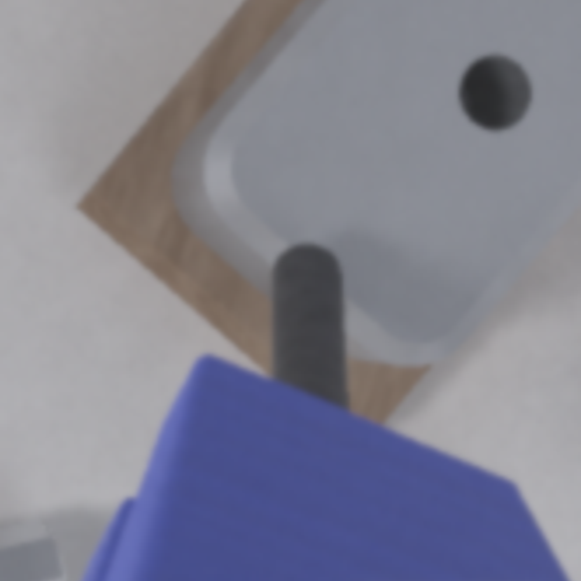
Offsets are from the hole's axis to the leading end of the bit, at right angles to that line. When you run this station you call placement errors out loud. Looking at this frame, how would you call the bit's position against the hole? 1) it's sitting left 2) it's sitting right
1
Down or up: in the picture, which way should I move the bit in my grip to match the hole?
up
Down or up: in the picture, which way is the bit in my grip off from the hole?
down
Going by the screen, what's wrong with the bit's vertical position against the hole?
It's low
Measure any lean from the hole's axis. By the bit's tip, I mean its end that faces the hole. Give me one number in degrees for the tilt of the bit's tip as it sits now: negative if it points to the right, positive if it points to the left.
-10°
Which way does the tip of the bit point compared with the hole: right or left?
Right
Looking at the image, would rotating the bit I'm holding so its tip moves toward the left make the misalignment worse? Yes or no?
No
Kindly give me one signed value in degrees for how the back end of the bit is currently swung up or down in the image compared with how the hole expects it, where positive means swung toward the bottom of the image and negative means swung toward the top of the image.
+27°
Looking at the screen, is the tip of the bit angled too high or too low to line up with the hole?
Too high
